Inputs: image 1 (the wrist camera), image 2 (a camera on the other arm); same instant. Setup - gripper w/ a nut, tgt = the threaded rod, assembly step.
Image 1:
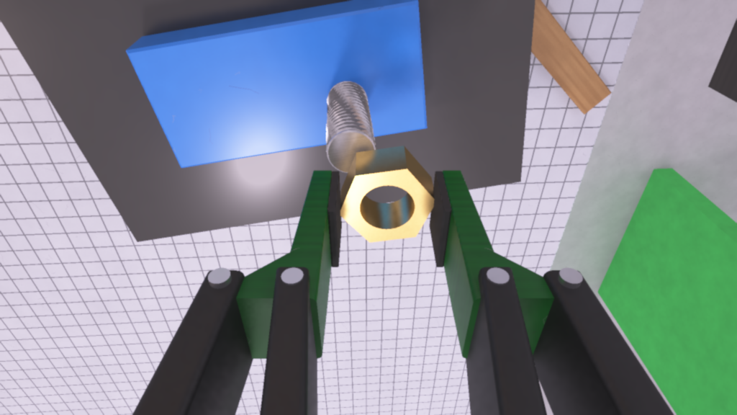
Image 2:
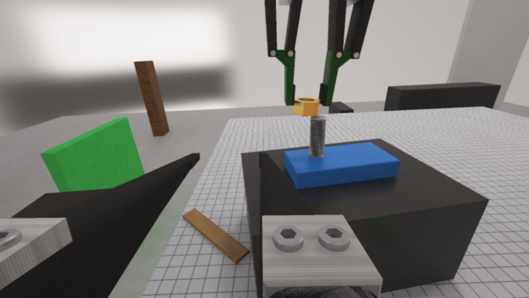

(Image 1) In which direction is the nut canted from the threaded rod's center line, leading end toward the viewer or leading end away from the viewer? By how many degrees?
0 degrees
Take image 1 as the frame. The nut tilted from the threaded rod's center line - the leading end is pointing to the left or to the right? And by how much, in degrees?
Right, 4 degrees
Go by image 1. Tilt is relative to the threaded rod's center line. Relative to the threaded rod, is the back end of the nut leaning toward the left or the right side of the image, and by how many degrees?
Toward the left side, 4 degrees
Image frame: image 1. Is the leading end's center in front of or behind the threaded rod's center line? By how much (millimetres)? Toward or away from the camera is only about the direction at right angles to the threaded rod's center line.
Behind, 11.5 mm
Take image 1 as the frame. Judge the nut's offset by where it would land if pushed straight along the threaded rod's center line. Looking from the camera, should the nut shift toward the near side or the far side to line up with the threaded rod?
Near side
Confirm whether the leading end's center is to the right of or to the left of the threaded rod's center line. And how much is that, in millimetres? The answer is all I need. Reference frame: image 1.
Right, 9.6 mm
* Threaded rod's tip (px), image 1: (351, 153)
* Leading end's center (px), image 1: (385, 182)
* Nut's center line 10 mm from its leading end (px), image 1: (386, 201)
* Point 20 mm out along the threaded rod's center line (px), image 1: (354, 189)
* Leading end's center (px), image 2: (305, 113)
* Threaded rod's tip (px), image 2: (318, 117)
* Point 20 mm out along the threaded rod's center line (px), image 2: (319, 96)
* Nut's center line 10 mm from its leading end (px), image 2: (306, 103)
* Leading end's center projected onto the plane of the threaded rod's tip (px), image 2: (305, 114)
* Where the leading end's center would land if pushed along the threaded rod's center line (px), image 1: (385, 179)
